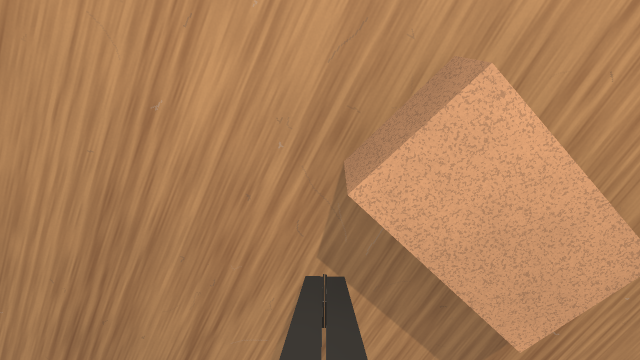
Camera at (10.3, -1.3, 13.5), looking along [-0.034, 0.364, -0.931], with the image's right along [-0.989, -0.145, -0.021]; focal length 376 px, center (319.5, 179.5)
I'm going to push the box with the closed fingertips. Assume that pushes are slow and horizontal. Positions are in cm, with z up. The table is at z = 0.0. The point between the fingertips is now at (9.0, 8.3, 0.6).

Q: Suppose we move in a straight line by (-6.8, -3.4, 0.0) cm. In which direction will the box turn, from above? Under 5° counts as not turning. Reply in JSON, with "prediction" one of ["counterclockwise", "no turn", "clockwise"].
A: {"prediction": "counterclockwise"}

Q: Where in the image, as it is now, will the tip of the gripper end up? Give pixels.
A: (511, 237)

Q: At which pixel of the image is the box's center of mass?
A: (488, 208)
